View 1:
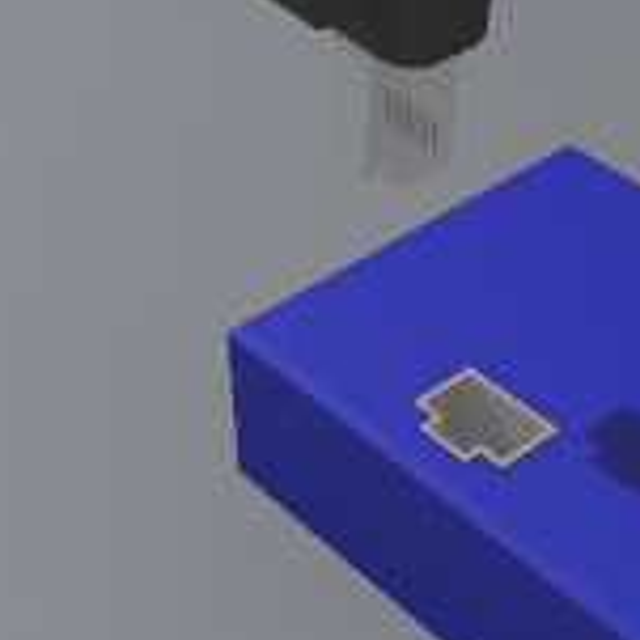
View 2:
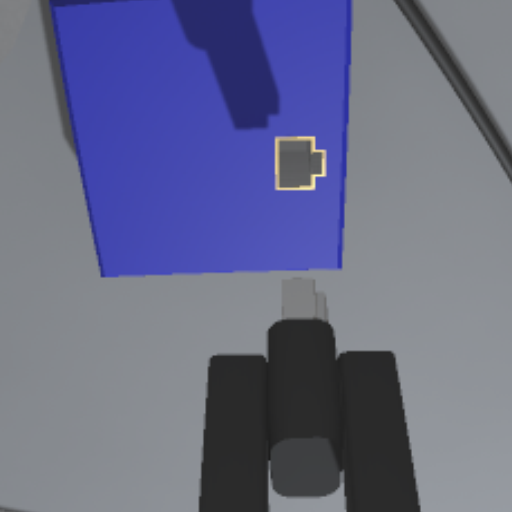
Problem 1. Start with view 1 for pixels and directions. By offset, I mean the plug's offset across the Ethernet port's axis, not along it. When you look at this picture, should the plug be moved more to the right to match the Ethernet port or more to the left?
right
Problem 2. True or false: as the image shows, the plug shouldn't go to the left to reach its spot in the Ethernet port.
True
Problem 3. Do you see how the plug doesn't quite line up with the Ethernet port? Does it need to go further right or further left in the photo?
It needs to go further right.
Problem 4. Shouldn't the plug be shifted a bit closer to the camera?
Yes
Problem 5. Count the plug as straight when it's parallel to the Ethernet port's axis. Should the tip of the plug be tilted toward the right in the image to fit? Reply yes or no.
yes
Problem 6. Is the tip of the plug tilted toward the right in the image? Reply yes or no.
no
